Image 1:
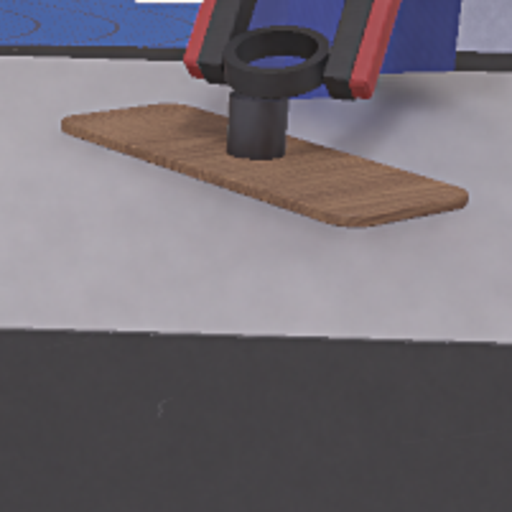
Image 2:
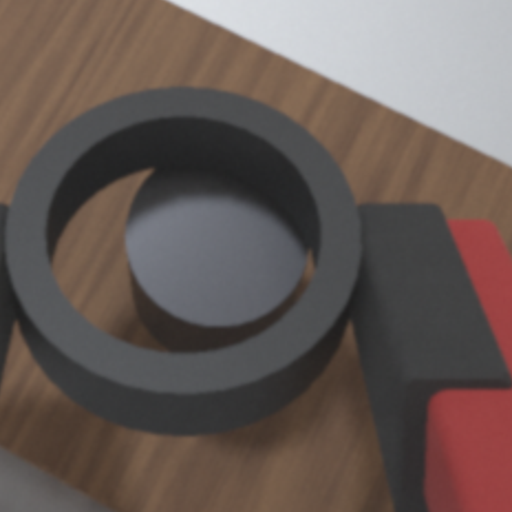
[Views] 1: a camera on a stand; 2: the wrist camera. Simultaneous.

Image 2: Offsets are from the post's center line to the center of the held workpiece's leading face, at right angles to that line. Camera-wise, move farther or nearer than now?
Farther

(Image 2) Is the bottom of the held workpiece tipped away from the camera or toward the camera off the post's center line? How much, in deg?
toward, 16 degrees

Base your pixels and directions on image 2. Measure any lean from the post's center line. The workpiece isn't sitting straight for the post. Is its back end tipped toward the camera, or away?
Away

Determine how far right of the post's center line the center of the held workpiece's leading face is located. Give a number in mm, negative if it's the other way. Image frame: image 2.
-3.5
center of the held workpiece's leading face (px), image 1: [277, 74]
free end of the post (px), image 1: [259, 95]
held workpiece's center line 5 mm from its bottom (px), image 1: [277, 60]
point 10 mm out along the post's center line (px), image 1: [261, 63]
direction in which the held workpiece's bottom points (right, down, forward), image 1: [0.09, 0.72, 0.69]
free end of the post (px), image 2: [217, 232]
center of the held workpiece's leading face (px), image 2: [182, 276]
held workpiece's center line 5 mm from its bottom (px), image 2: [183, 249]
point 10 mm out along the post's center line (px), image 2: [219, 204]
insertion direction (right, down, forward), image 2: [0.00, 0.46, 0.89]
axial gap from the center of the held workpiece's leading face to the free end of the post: 6.0 mm
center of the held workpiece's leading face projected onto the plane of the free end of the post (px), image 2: [182, 291]
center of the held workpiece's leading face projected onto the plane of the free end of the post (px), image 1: [276, 93]
